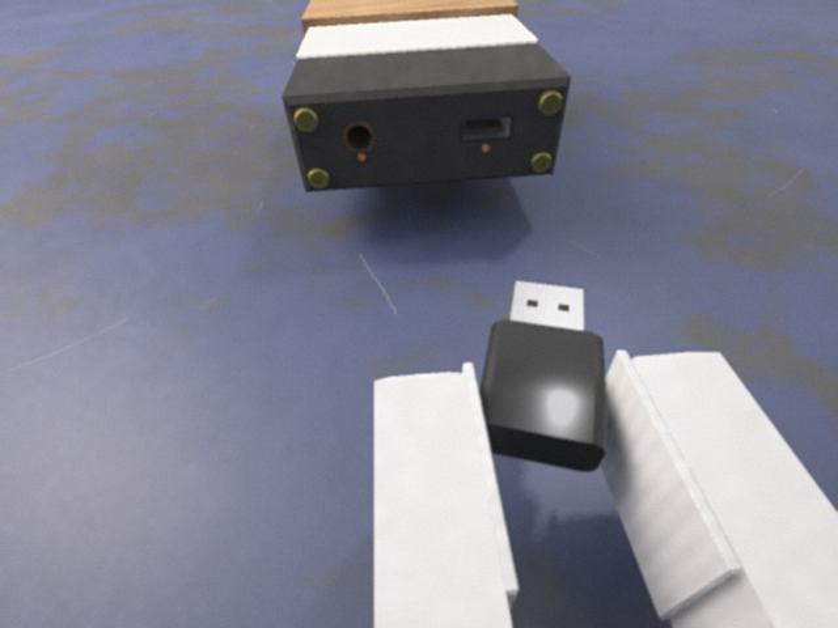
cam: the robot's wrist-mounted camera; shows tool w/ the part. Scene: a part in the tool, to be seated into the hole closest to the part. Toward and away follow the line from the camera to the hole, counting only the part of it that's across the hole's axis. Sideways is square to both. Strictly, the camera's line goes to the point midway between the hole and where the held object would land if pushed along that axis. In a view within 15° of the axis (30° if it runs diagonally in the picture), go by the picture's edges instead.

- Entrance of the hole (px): (486, 128)
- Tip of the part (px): (547, 293)
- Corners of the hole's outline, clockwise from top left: (464, 120), (510, 117), (508, 136), (463, 139)
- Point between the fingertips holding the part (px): (534, 397)
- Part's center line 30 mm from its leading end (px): (537, 435)
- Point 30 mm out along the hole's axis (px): (510, 181)
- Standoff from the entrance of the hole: 62.4 mm
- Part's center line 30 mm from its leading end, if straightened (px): (609, 440)
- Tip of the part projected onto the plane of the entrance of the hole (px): (486, 148)
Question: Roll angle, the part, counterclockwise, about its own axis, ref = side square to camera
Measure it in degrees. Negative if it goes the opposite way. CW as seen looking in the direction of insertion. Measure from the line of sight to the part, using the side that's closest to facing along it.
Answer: -6
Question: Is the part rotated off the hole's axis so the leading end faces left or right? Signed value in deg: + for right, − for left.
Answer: 16
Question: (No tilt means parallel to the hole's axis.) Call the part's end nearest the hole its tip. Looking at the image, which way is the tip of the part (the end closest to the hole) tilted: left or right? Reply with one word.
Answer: right
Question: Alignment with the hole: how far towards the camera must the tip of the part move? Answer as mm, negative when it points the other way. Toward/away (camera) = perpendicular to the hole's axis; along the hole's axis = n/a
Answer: 5.1
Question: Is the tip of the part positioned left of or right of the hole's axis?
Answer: Left
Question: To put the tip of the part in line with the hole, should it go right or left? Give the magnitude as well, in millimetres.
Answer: Right, 2.3 mm
